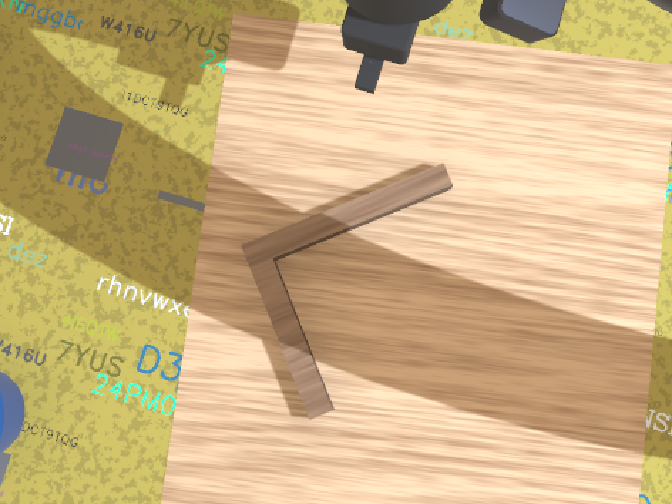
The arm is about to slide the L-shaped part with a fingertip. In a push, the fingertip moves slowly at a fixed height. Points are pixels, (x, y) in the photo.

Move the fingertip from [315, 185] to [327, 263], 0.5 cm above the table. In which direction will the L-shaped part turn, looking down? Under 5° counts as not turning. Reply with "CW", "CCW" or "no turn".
no turn
